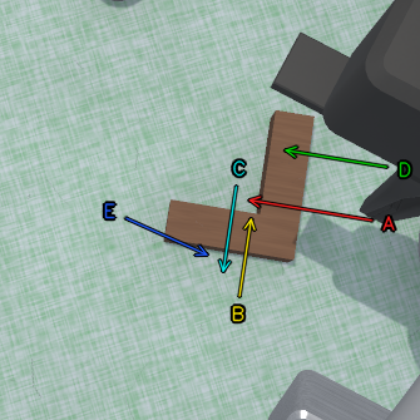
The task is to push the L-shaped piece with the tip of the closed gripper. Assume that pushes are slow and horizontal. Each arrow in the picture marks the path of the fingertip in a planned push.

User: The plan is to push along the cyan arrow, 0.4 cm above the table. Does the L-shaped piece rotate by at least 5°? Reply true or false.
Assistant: true
